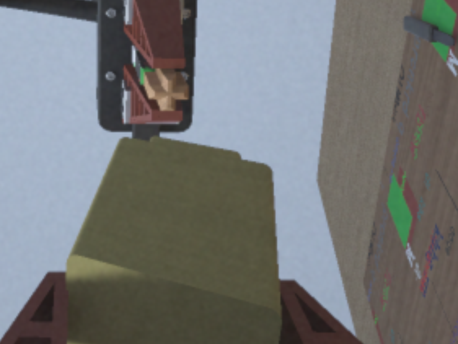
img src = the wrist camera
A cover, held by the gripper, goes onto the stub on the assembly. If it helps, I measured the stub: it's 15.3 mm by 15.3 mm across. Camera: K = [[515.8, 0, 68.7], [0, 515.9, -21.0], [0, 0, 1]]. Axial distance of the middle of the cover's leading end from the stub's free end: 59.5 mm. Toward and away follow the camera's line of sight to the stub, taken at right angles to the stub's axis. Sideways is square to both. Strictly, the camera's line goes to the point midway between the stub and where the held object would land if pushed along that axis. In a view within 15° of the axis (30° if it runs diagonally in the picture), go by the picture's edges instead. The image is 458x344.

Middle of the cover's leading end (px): (191, 181)
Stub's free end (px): (169, 94)
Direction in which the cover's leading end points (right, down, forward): [0.32, -0.26, 0.91]
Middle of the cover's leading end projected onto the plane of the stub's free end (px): (159, 98)

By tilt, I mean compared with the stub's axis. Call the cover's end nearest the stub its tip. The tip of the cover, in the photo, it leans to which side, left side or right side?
right

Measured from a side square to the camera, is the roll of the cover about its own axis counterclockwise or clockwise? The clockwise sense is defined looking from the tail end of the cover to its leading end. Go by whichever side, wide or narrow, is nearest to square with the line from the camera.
Counterclockwise

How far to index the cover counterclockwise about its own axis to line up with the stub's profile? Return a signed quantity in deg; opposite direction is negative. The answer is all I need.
1

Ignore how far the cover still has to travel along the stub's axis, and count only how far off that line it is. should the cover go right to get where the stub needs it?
yes
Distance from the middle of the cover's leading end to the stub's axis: 4.2 mm
